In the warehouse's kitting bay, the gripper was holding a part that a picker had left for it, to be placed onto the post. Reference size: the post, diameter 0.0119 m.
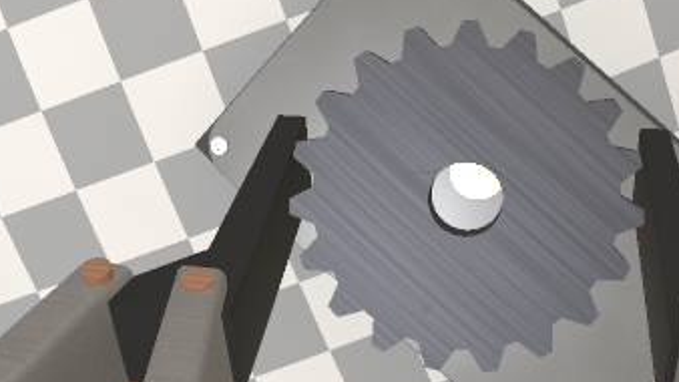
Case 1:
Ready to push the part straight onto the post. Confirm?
Yes. It's lined up and straight, so guide it straight on.
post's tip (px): (477, 171)
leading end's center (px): (467, 194)
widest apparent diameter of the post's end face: 56 px
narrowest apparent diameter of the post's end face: 55 px
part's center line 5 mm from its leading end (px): (466, 197)
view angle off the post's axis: 5.4 deg

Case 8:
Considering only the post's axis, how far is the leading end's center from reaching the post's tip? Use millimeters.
Can't tell exactly when looking along the axis: roughly 40 to 64 mm. A look from the side would help.
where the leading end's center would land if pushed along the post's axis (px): (477, 171)
